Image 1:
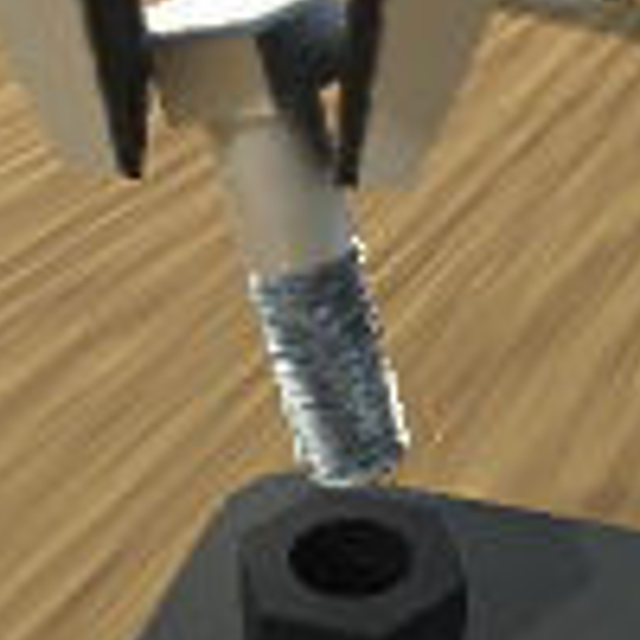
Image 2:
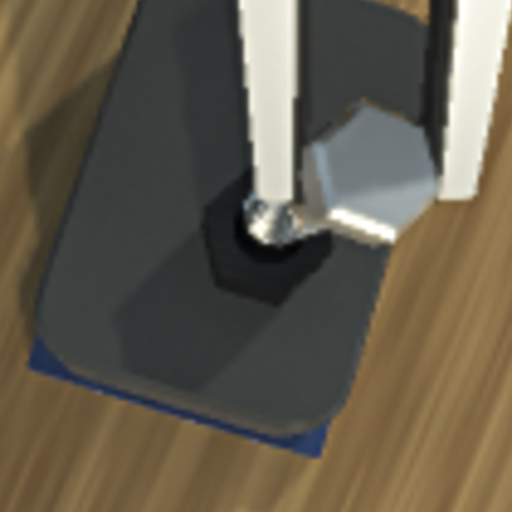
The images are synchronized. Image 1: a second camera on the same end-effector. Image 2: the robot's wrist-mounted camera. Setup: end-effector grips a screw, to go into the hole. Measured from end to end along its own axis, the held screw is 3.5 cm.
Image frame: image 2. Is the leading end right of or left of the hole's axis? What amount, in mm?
0.3 mm left

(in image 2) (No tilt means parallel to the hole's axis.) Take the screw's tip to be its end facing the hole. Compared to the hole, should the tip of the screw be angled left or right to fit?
Right.

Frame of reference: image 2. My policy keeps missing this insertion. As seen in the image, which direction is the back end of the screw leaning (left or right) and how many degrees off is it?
Right, 12 degrees

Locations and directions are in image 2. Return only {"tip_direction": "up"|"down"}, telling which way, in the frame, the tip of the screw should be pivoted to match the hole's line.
{"tip_direction": "down"}

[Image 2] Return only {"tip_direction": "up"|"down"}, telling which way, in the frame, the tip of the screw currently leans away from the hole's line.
{"tip_direction": "up"}
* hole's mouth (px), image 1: (351, 557)
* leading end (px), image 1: (355, 458)
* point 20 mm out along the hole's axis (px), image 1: (350, 329)
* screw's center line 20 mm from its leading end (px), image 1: (289, 205)
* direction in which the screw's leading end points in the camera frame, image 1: [0.27, 0.84, 0.48]
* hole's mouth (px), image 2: (269, 228)
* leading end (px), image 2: (273, 214)
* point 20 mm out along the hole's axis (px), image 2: (284, 193)
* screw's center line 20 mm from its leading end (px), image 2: (329, 190)
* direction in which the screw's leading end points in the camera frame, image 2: [-0.29, 0.12, 0.95]
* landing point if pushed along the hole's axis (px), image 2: (266, 229)
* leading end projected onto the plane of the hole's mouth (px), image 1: (355, 556)
